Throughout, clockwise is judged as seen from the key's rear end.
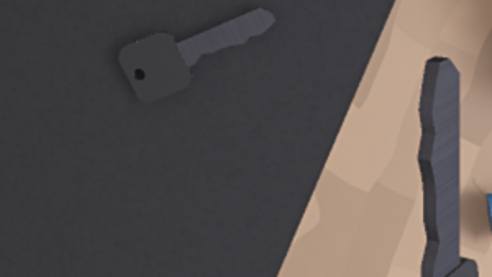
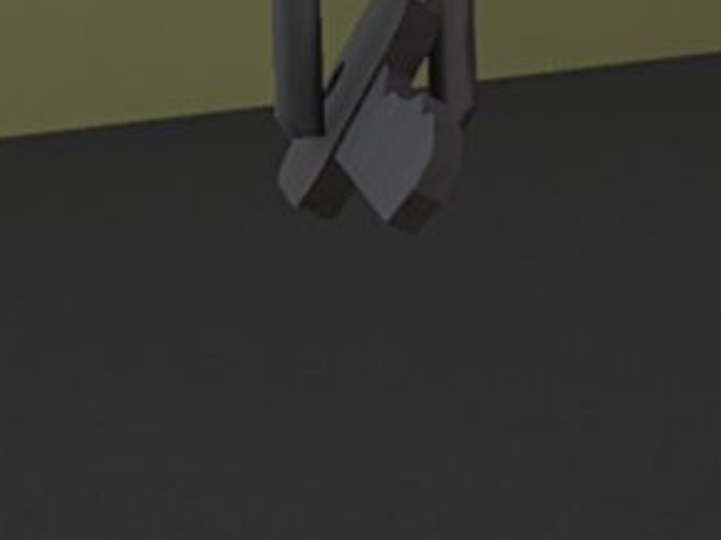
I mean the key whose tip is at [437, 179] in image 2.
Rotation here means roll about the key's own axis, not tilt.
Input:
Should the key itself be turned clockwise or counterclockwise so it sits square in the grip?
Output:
clockwise
